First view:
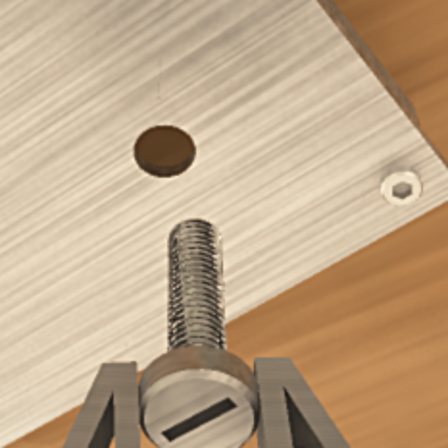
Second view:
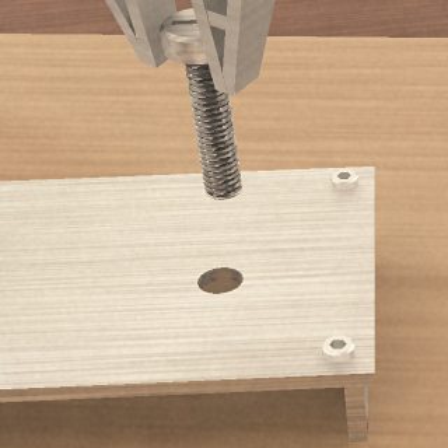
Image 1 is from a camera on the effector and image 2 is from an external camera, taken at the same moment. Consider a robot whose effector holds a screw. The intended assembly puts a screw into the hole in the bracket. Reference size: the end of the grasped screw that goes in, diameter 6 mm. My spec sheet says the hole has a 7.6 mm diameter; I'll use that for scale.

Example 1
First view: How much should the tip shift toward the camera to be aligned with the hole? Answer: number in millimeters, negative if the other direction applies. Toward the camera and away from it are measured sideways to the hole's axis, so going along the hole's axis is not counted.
-0.5
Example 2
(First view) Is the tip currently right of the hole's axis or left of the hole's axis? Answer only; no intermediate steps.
right
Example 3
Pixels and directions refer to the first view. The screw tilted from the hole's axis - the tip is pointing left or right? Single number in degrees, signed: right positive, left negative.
0
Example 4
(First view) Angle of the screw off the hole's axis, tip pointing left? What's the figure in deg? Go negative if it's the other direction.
0
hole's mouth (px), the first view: (164, 151)
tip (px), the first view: (194, 238)
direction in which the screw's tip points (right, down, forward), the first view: [0.07, -0.55, 0.83]
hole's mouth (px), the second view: (220, 280)
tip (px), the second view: (223, 190)
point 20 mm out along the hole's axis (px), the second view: (204, 176)
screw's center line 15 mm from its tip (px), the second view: (211, 104)
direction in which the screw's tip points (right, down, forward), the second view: [0.02, 0.79, 0.61]
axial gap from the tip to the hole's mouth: 18.2 mm
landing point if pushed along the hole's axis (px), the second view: (237, 285)
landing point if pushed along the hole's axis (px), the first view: (192, 148)
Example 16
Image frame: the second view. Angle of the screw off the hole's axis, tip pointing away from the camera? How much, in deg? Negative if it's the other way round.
0
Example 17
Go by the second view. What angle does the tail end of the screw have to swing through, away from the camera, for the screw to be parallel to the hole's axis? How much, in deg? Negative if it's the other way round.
0
